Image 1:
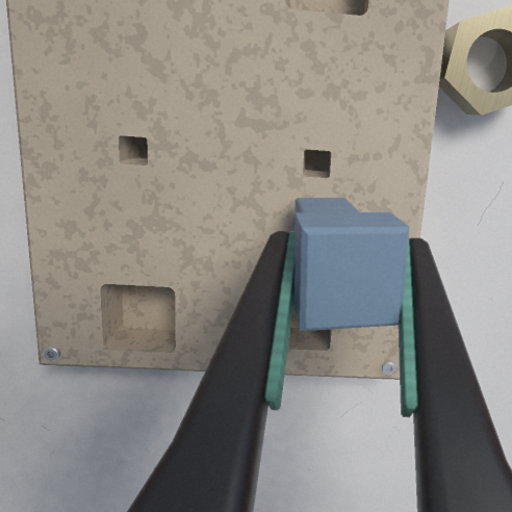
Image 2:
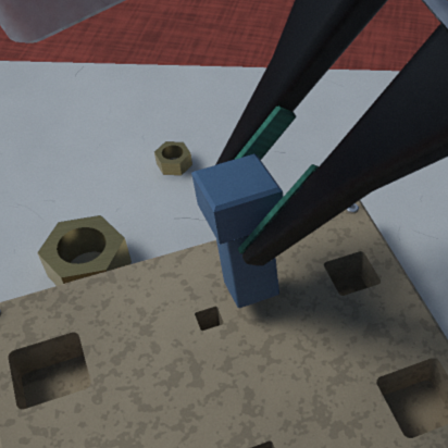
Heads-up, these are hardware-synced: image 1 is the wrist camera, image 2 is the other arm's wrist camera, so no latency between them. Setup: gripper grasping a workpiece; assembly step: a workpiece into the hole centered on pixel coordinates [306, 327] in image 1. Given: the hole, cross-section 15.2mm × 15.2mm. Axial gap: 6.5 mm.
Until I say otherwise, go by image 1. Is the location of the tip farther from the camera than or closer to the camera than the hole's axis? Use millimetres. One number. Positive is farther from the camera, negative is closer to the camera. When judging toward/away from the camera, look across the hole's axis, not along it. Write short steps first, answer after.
Image 1: tip at (320, 223), hole at (306, 327)
Image 2: tip at (251, 287), hole at (352, 272)
Let g be the gap along the axis, d the offset away from image 1's camera, and s the offset to the right in image 1
s ≈ 2.2 mm
In image 1 it looks -27.6 mm out along the axis: 0.46 g + 0.89 d - 0.01 s = -27.6
In image 2 it looks -31.0 mm across the axis (right is positive): 0.87 d - 0.5 s = -31.0
Solving: g = 6.5 mm, d = -34.4 mm
Final answer: -34.4
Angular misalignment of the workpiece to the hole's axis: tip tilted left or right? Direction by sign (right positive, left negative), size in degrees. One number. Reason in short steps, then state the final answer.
Tip at (320, 223)
30 mm back along its center line: (342, 259)
If it were straight, that would be at (319, 259)
The difference has a component of 22.6 px right
At about 4.84 px/mm, that's 22.6 / 4.84 = 4.7 mm
Its back end leans asin(4.7 / 30) = 9° that way, so its tip points left
Final answer: -9
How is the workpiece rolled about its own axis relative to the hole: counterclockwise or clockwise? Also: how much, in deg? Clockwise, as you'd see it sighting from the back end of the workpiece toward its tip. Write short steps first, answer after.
Across its tip, its midline runs from (294, 223) to (346, 222)
Matched to the hole, that would run from (294, 222) to (345, 223)
So it's rolled about 2° counterclockwise
Final answer: 2° counterclockwise
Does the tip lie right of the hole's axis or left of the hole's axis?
Right
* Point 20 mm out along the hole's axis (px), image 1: (303, 364)
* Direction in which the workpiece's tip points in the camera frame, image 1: [-0.20, -0.23, 0.95]
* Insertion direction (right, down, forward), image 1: [-0.05, -0.23, 0.97]
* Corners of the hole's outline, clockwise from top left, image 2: (322, 262), (362, 250), (382, 283), (340, 296)
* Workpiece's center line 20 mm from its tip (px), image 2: (244, 239)
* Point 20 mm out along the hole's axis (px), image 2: (356, 233)
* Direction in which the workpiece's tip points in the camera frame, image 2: [0.04, 0.72, 0.69]
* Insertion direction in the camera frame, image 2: [-0.03, 0.62, 0.79]
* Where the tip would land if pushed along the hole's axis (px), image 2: (252, 299)
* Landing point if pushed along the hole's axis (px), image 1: (320, 217)
